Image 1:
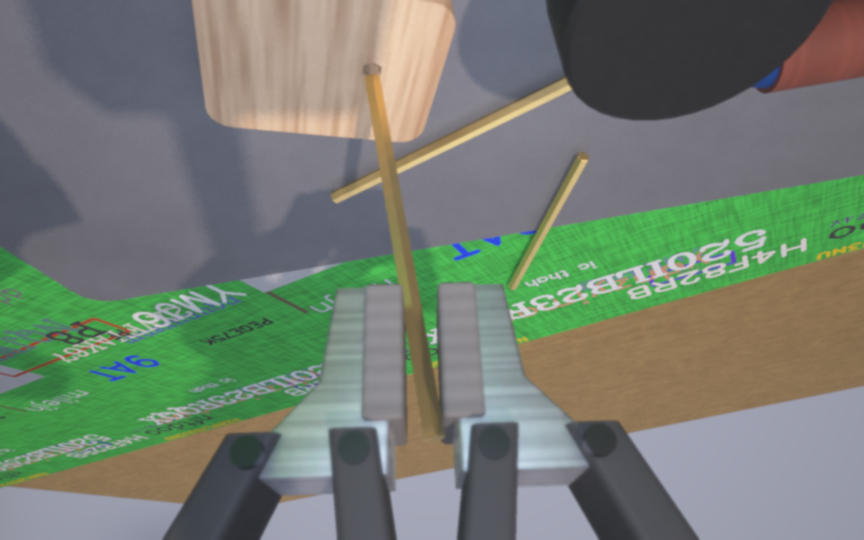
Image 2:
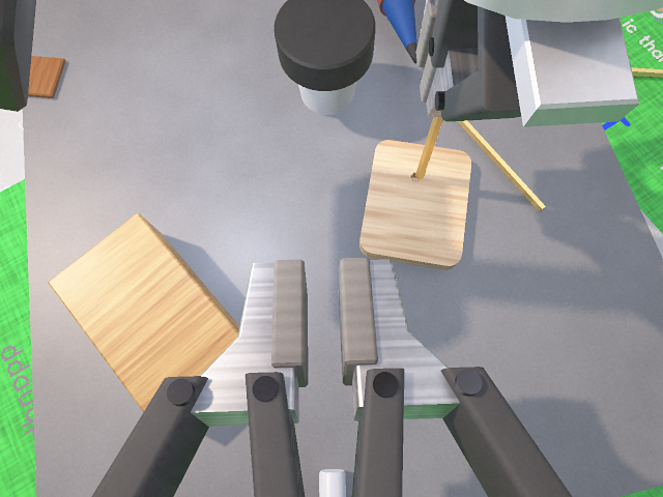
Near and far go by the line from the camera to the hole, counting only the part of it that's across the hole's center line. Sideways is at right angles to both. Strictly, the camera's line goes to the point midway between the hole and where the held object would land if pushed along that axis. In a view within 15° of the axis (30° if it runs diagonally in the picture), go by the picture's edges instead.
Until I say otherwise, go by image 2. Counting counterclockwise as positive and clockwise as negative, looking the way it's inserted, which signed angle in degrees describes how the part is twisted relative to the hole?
13°
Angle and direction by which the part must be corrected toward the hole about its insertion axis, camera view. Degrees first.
13° clockwise
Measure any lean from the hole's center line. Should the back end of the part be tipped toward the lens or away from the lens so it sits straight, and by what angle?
Toward the lens, 5°
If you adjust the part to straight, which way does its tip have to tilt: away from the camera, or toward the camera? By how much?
Away from the camera, 5 degrees
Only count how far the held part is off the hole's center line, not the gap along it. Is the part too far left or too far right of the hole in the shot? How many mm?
Right, 1.2 mm
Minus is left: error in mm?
1.2 mm
